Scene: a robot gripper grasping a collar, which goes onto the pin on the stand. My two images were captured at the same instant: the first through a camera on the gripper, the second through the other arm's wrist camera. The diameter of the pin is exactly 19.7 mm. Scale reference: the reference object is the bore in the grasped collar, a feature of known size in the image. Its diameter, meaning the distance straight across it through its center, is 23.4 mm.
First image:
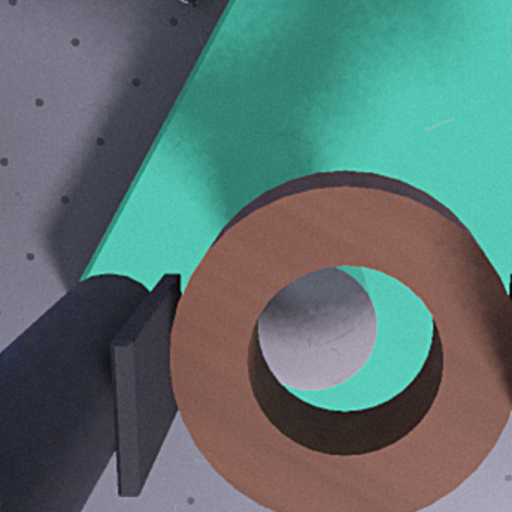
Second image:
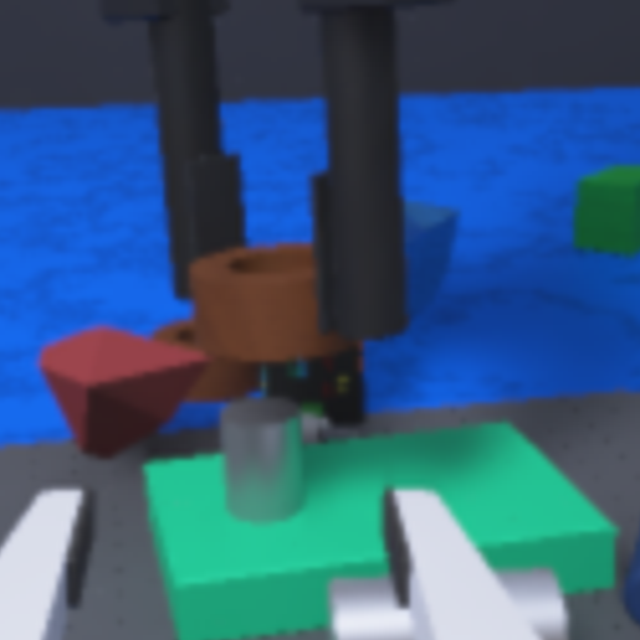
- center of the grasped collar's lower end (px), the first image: [345, 327]
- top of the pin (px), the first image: [311, 327]
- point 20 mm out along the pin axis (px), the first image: [315, 363]
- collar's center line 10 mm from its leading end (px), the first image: [345, 346]
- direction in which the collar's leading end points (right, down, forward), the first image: [0.00, -0.24, 0.97]
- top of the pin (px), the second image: [260, 411]
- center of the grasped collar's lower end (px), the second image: [282, 335]
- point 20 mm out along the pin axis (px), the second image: [256, 332]
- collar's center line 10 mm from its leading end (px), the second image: [279, 294]
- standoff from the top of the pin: 19.0 mm
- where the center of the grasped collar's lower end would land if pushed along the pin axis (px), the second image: [285, 410]
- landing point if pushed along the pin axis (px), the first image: [339, 296]
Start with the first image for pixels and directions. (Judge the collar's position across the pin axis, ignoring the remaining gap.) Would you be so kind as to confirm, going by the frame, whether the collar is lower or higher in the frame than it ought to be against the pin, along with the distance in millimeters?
Higher, 4.7 mm
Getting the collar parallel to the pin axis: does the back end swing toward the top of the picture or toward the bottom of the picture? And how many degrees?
0°
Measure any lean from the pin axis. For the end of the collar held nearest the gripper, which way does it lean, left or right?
left
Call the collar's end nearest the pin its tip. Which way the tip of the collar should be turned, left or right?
It should be turned to the left.
